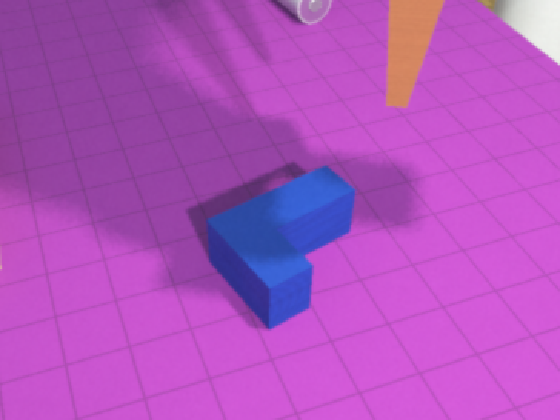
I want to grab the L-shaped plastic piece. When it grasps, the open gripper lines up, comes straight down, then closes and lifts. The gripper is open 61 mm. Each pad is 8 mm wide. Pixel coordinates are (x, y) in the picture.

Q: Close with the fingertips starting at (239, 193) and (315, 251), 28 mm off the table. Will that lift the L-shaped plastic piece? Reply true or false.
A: true
